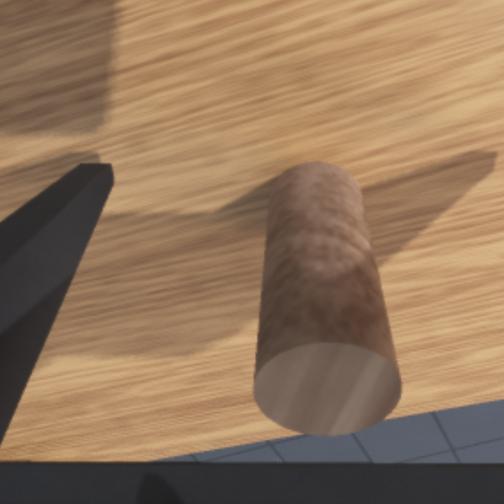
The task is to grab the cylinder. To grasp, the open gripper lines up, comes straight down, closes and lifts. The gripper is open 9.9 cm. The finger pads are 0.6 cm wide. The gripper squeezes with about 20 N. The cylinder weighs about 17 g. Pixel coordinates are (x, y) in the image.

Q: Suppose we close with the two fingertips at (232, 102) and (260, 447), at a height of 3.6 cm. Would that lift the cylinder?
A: No.
